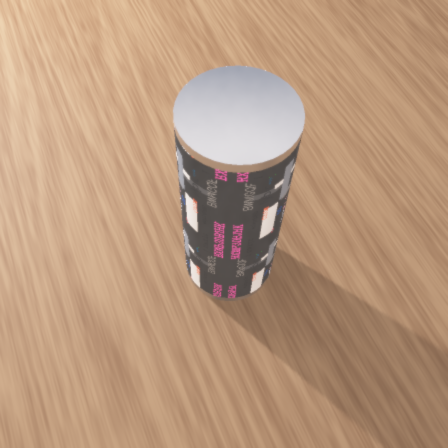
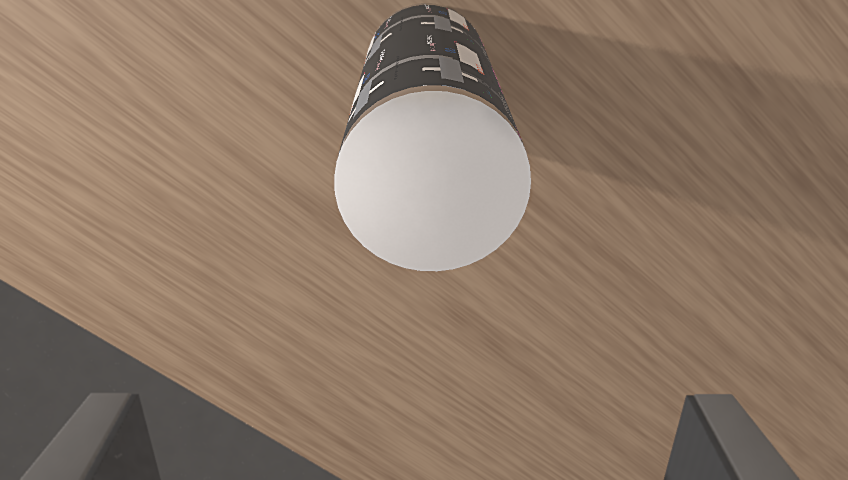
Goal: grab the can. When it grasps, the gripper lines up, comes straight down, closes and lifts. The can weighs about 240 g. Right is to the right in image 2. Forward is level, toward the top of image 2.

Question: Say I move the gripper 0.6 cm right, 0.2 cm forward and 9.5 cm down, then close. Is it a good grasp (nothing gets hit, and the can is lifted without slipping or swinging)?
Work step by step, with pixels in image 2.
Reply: Open fingertips: [296, 180] and [576, 181]
Their height above the table: 13.0 cm
Way in: clear.
The fingers overlap it by 0.4 cm from their tips.
Width at the pads: 5.2 cm
Once gripped, the pads press on it head-on.
Weight: about 240 g
Center of mass: [428, 110], 0.1 cm horizontally from the middle of where it's gripped
The pads can hold that.
Answer: Yes.
